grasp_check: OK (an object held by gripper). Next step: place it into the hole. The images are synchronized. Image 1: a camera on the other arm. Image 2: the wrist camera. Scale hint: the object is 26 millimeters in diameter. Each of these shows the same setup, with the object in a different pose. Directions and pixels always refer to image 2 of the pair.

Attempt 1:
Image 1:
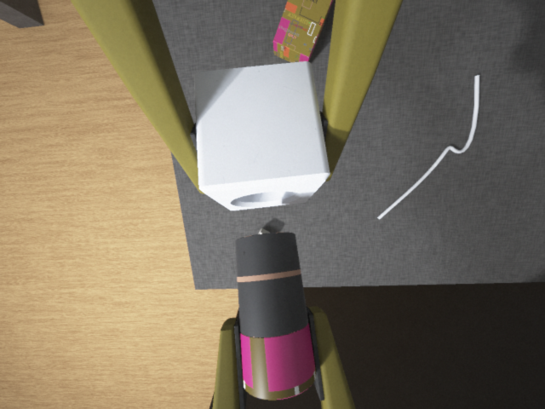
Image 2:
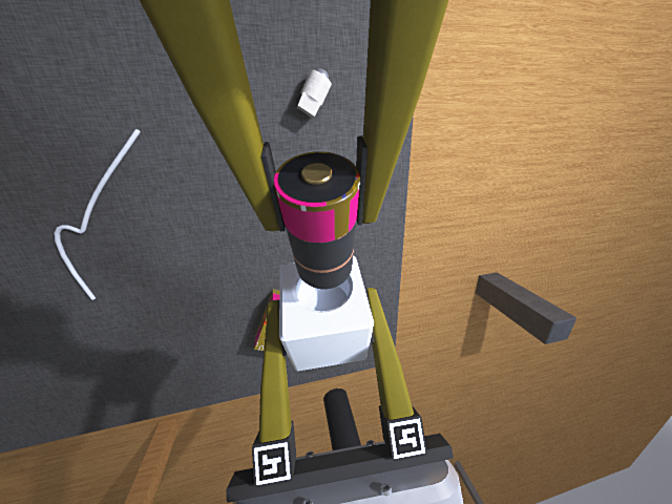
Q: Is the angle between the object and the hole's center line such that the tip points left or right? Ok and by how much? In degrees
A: 0.1° right
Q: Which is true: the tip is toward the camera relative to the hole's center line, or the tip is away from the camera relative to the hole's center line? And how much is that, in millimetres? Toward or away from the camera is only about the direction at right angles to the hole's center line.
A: 0.0 mm
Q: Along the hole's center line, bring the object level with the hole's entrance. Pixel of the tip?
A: (326, 284)

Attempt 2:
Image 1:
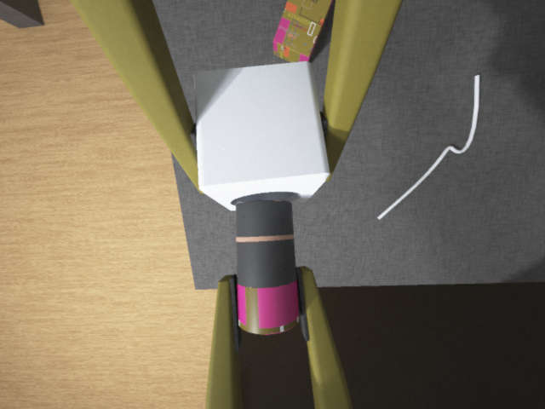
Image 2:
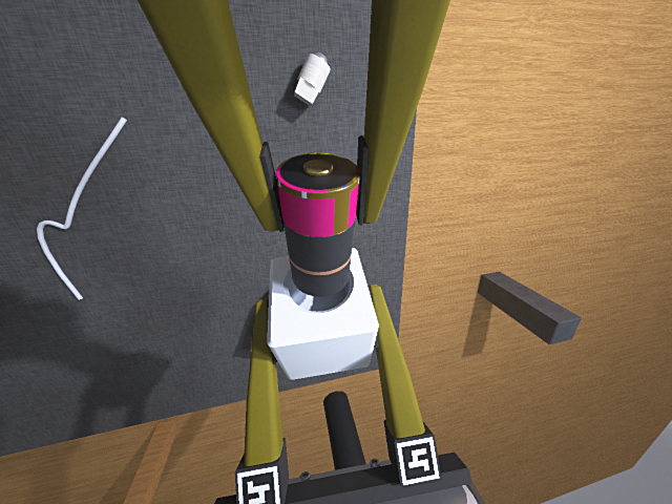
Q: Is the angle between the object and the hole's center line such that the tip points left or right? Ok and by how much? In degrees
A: 3.4° left
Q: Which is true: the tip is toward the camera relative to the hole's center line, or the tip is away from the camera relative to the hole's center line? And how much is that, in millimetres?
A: 3.6 mm away
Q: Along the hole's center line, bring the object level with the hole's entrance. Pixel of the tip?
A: (320, 274)

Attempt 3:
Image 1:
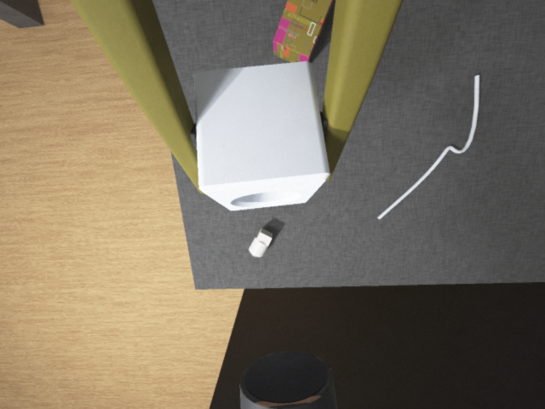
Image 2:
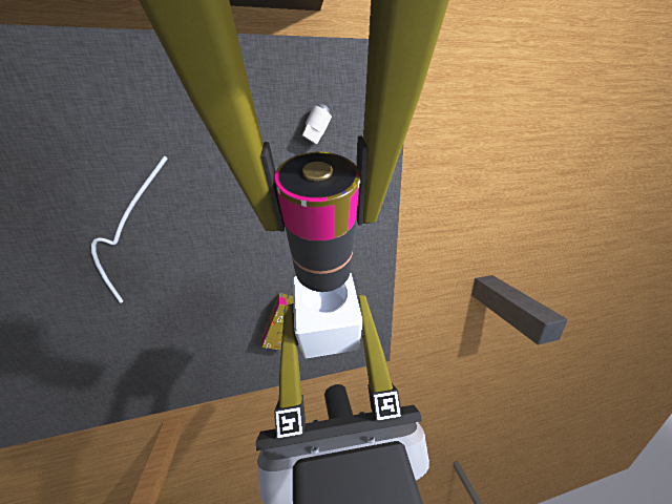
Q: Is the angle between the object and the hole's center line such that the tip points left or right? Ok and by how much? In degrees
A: 1.2° left
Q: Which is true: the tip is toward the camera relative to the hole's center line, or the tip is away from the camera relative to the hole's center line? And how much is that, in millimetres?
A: 22.8 mm toward
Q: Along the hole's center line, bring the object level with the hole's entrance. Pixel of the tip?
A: (328, 323)
